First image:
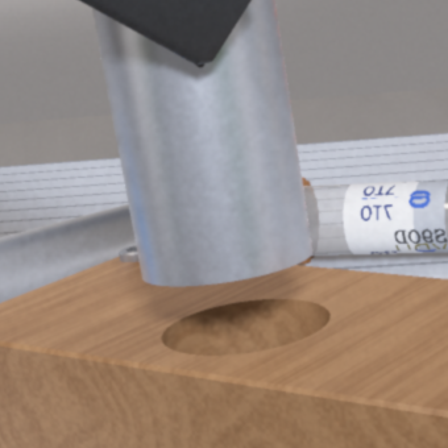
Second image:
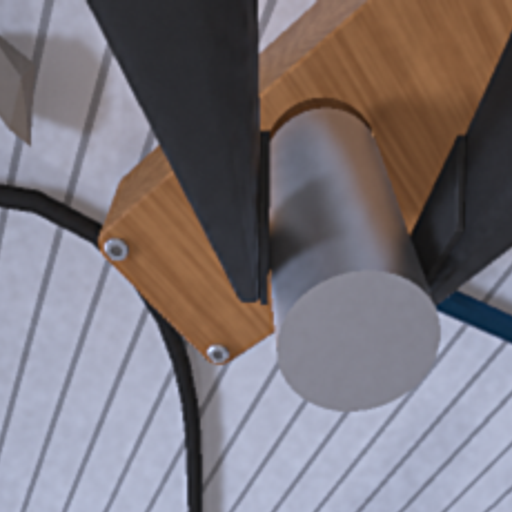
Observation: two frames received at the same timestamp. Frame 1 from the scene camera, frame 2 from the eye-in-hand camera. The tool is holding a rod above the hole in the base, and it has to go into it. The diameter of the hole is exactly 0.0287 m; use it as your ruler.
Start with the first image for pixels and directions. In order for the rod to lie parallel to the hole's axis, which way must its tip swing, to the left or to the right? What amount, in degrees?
1.0° left

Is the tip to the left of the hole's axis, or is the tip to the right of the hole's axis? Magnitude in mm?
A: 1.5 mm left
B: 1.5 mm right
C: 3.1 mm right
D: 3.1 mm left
A

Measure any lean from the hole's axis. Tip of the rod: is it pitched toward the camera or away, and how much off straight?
Toward, 3.4°

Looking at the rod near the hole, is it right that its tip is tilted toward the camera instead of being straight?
Yes
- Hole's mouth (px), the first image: (246, 325)
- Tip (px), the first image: (227, 263)
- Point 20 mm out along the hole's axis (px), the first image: (229, 211)
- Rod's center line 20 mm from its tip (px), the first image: (207, 144)
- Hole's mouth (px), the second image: (319, 160)
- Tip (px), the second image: (321, 173)
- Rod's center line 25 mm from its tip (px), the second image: (331, 221)
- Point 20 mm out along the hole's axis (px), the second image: (322, 196)
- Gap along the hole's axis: 11.3 mm
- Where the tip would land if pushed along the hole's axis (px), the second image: (320, 154)
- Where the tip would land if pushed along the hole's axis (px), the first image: (237, 327)

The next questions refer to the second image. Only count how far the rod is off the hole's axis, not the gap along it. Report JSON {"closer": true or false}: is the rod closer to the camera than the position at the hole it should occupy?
{"closer": true}

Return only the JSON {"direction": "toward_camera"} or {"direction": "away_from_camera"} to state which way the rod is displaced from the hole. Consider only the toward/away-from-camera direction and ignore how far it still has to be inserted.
{"direction": "toward_camera"}
